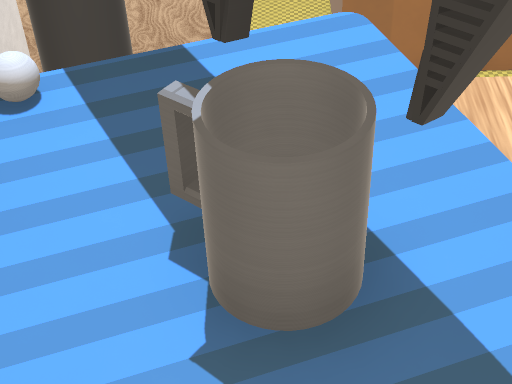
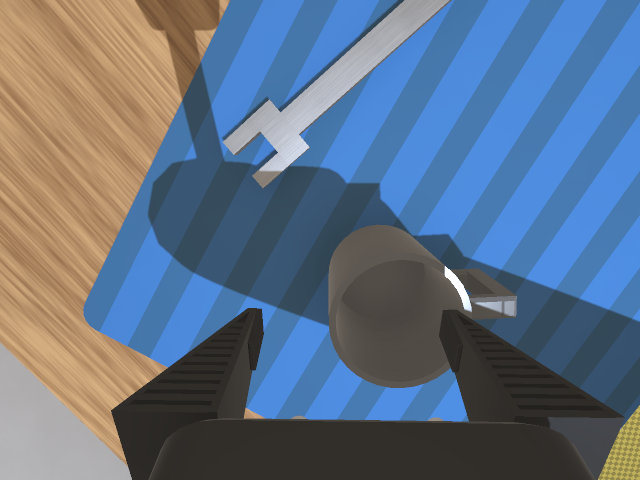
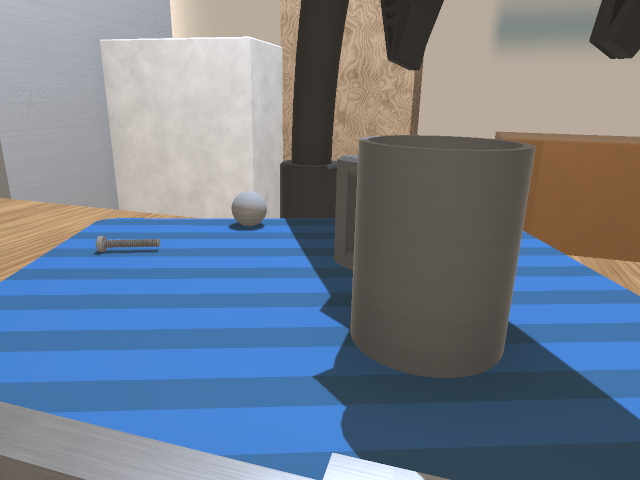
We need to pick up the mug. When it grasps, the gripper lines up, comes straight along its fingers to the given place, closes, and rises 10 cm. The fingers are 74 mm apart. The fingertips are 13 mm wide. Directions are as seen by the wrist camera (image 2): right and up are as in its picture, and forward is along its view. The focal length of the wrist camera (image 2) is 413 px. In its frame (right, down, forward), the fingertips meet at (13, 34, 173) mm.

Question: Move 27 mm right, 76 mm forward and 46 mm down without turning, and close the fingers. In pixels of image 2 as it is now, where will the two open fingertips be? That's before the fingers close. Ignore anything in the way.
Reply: (325, 373) and (448, 374)

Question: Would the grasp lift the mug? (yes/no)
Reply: no

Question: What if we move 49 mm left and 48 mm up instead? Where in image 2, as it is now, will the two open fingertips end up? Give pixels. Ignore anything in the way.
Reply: (145, 207) and (322, 207)

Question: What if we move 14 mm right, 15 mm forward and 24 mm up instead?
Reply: (297, 262) and (460, 263)
